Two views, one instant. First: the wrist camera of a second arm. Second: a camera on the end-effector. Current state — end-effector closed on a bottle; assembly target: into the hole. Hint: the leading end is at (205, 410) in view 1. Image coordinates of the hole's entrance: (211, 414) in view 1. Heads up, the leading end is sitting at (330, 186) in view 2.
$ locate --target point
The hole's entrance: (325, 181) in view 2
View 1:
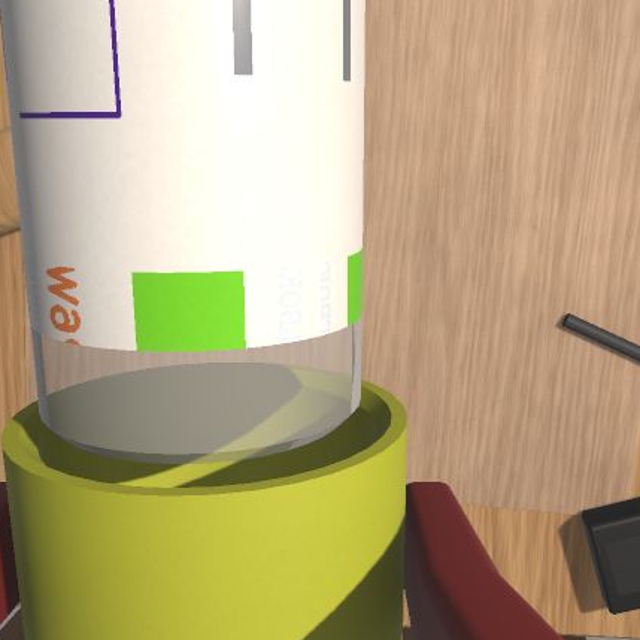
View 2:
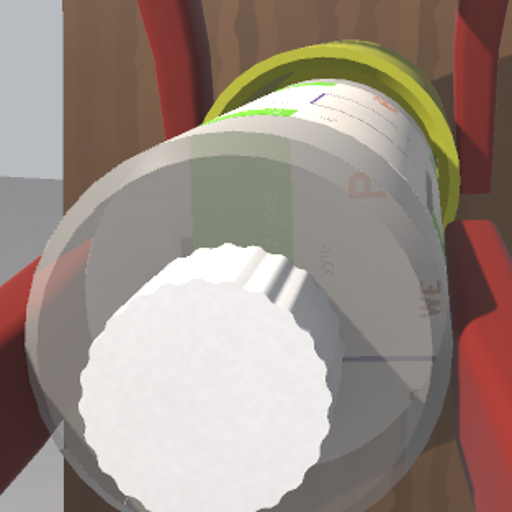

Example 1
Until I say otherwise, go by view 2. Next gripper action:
Shift the bottle 0.9 mm to the left. Then guide it straight in.
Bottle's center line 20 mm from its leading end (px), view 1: (198, 262)
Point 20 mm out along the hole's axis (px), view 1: (204, 265)
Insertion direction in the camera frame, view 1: [0.00, 0.96, 0.27]
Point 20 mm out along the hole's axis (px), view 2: (313, 201)
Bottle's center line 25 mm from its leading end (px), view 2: (315, 212)
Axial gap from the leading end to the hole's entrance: 0.3 mm
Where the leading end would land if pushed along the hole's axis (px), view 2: (330, 185)
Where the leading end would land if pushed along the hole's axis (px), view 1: (205, 412)

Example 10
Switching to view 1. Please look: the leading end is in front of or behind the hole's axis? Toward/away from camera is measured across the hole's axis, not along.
Behind

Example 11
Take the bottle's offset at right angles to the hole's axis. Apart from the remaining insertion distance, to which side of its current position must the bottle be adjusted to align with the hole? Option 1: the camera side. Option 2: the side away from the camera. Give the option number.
1
